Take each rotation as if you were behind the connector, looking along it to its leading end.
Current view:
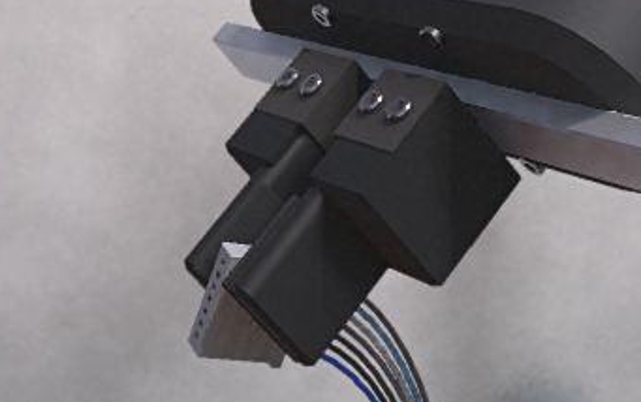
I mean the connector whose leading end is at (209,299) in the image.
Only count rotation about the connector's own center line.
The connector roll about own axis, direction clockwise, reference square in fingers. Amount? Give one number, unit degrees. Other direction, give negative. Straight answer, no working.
-17

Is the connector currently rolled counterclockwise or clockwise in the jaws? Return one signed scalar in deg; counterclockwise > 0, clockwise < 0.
17
